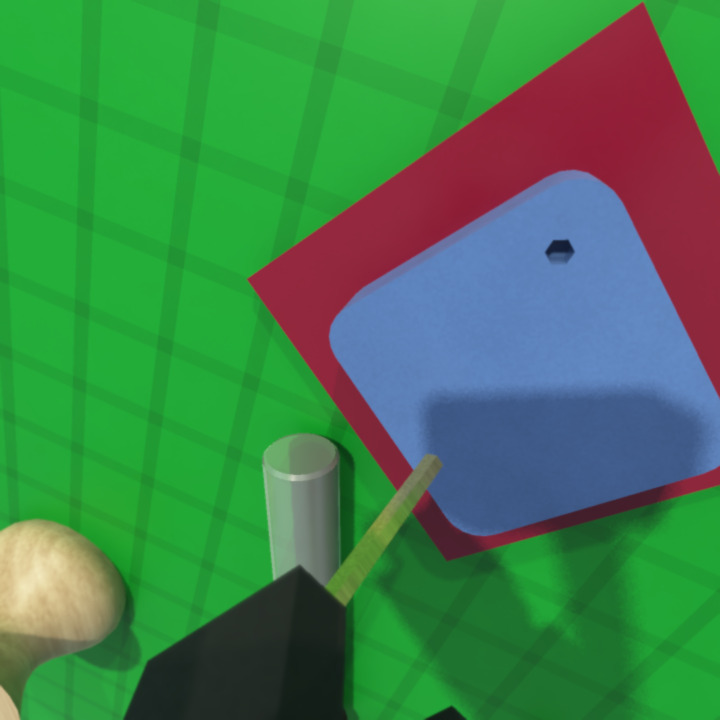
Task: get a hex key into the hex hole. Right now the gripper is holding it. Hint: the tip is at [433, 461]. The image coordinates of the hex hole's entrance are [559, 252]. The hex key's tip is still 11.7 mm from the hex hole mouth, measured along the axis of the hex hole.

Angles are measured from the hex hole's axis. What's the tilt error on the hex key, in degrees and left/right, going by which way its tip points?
16° right
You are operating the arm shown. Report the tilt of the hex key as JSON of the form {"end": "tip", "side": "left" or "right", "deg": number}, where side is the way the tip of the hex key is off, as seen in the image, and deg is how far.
{"end": "tip", "side": "right", "deg": 16}
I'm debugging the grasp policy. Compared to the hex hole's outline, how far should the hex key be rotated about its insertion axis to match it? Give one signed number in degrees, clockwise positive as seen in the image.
4°
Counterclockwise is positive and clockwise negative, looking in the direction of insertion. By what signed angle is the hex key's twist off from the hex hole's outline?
+4°
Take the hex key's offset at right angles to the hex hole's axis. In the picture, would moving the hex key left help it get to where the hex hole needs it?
No
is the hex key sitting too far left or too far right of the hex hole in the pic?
too far left
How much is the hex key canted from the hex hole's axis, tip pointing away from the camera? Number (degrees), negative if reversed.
-3
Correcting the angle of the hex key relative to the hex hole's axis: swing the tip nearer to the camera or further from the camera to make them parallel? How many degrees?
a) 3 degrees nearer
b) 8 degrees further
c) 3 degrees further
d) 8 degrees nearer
c
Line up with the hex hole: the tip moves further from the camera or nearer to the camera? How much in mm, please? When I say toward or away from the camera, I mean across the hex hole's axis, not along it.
35.1 mm nearer
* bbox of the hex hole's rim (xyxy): [545, 239, 574, 264]
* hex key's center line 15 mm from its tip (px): [392, 517]
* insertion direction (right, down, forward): [0.26, -0.42, 0.87]
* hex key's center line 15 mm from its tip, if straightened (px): [419, 520]
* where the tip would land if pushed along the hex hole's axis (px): [441, 426]
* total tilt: 17 degrees
